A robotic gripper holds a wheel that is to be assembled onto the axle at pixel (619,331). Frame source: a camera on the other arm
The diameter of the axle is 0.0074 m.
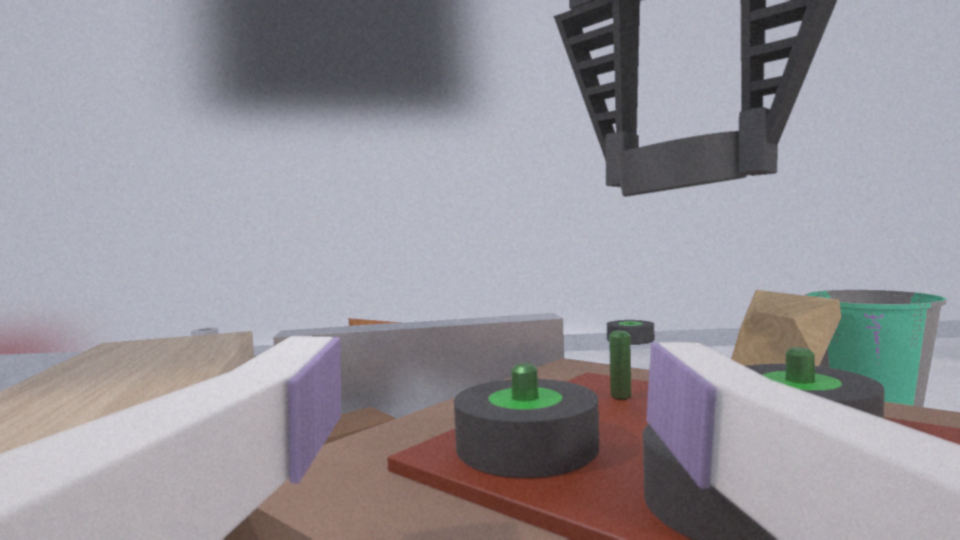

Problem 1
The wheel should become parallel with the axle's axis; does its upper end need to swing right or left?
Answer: Right

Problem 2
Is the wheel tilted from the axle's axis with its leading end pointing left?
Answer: No
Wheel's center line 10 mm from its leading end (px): [679, 158]
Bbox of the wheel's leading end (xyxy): [622, 177, 748, 197]
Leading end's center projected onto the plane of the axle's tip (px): [685, 332]
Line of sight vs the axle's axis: 79 deg

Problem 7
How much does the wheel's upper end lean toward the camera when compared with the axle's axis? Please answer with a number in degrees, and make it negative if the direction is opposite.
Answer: 2

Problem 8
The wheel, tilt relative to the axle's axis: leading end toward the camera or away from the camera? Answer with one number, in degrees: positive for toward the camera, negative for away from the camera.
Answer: -2
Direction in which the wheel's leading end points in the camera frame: [0.15, 0.98, 0.08]
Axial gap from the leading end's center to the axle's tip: 49.0 mm
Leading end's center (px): [683, 187]
